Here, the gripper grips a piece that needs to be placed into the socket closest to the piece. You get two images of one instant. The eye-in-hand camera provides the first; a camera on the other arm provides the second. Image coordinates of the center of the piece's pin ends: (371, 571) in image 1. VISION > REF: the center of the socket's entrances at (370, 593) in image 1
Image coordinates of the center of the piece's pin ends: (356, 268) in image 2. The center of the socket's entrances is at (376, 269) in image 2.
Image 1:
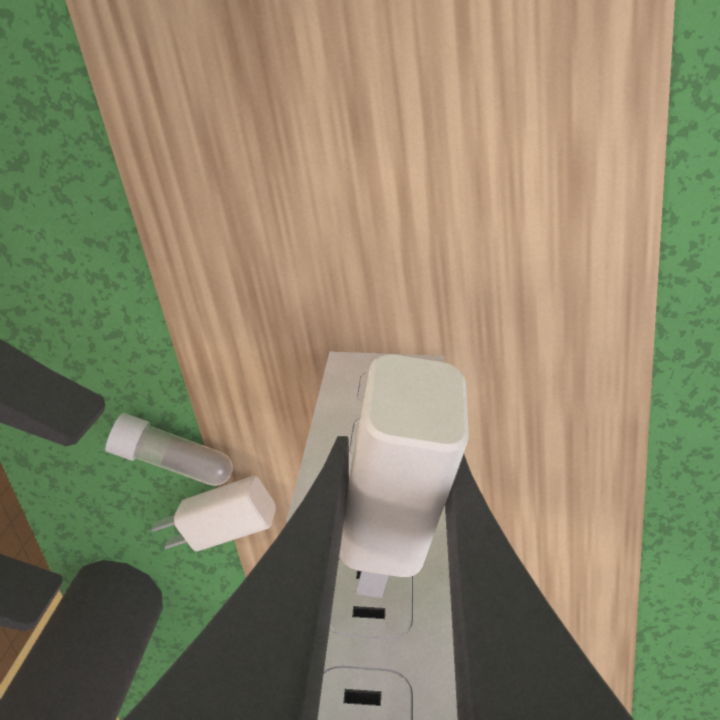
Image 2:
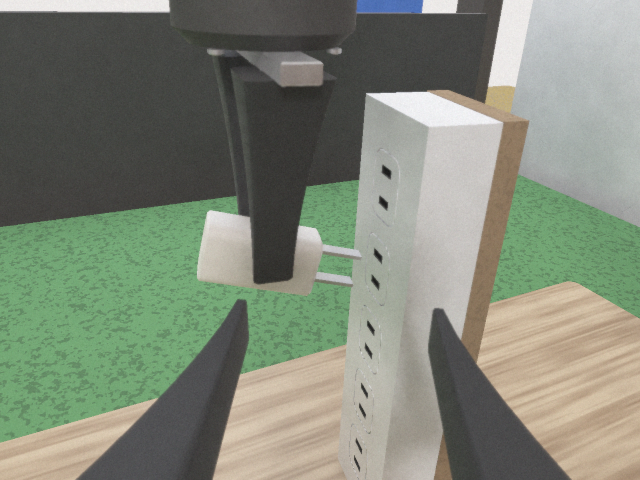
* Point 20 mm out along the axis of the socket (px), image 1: (371, 535)
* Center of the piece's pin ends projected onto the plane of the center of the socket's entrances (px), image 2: (376, 266)
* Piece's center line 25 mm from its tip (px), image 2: (297, 259)
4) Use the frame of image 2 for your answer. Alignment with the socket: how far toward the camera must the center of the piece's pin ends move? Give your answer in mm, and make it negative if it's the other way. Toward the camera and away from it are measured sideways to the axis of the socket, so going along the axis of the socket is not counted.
-0.6
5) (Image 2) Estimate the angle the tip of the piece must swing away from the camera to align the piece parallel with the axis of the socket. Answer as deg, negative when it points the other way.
0.5
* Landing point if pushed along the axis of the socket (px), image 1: (370, 597)
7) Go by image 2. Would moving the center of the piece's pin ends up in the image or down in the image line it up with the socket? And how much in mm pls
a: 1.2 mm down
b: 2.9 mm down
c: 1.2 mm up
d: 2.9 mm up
a
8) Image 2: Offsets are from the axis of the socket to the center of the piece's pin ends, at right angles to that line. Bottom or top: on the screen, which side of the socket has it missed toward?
top
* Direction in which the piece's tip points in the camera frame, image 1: [-0.13, 0.75, 0.65]
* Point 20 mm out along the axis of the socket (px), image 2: (331, 275)
